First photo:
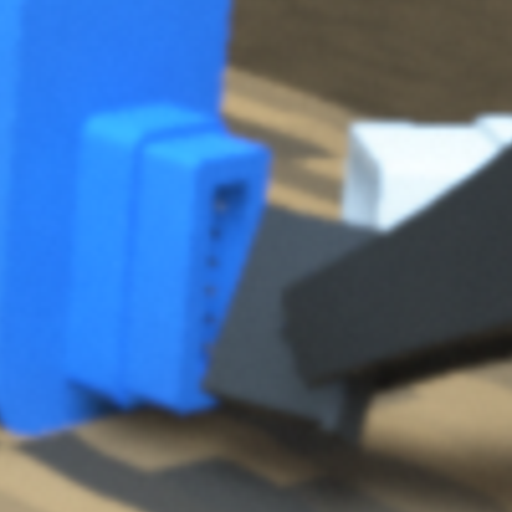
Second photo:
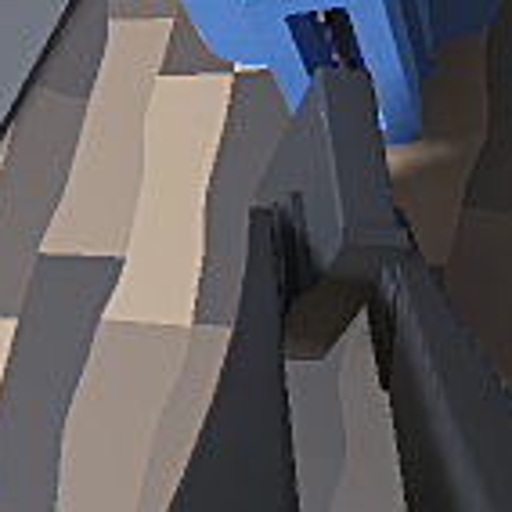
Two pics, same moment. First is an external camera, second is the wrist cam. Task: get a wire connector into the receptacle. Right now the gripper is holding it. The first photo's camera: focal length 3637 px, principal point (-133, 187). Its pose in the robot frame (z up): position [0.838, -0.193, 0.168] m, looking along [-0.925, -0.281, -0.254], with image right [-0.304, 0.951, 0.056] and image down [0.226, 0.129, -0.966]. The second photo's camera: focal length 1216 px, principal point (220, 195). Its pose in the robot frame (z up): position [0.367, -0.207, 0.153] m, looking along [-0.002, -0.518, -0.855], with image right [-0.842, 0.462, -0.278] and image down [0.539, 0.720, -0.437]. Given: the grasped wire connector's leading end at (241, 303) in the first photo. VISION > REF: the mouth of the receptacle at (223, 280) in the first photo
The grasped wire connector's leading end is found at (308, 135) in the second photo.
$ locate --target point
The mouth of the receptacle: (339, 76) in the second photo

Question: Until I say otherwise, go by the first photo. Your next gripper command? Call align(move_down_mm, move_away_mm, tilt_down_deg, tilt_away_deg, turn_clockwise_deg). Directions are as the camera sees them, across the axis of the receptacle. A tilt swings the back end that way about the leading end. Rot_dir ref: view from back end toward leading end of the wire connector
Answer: align(-2.3, 3.6, 4, -6, -30)

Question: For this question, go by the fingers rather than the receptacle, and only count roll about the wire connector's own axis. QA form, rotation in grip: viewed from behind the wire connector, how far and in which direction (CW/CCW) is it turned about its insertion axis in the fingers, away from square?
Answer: 13° CW

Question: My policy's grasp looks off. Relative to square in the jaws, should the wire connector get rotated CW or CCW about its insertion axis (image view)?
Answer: CCW
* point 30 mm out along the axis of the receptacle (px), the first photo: (385, 333)
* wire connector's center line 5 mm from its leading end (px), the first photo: (271, 310)
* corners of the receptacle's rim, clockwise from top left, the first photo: (214, 185), (249, 179), (232, 372), (198, 380)
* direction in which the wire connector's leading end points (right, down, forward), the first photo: [-0.75, -0.17, 0.63]
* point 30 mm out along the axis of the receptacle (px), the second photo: (344, 303)
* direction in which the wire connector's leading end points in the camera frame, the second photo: [-0.08, -0.86, 0.51]
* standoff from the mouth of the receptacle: 7 mm
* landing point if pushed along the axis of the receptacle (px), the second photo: (307, 84)
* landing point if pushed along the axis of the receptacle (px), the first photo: (203, 290)

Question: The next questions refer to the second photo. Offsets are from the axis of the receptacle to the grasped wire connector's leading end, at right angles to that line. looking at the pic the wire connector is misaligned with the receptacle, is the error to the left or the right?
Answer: to the left

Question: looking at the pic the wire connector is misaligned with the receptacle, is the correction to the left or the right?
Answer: to the right
